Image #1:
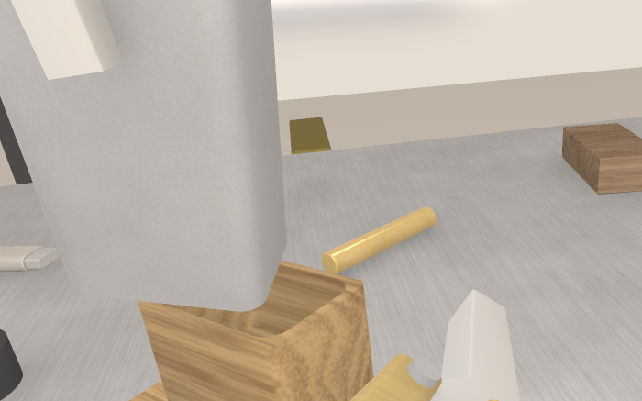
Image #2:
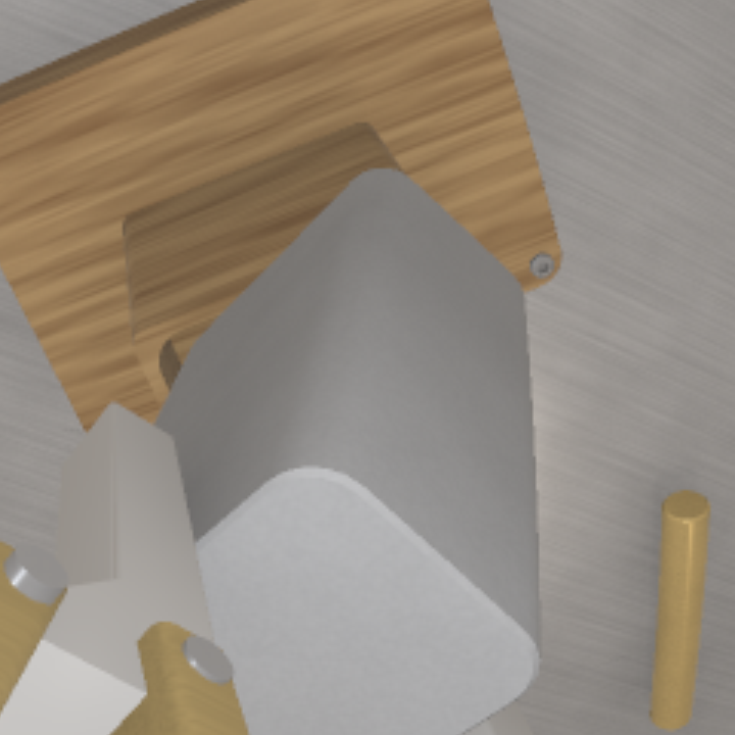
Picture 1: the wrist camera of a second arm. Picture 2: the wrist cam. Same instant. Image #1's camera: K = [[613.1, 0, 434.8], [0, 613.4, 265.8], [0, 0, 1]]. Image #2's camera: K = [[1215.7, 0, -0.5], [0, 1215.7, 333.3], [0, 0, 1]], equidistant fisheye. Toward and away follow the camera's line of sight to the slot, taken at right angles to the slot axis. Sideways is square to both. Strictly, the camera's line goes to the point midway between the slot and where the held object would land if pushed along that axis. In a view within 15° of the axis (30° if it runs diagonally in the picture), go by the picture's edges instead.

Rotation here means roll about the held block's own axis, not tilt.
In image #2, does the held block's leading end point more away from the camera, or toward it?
away
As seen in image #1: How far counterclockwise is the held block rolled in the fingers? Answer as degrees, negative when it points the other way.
-2.0
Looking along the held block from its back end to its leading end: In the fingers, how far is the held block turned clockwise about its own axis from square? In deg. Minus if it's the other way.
2.0
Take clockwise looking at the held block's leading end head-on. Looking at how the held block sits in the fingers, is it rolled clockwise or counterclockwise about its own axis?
counterclockwise
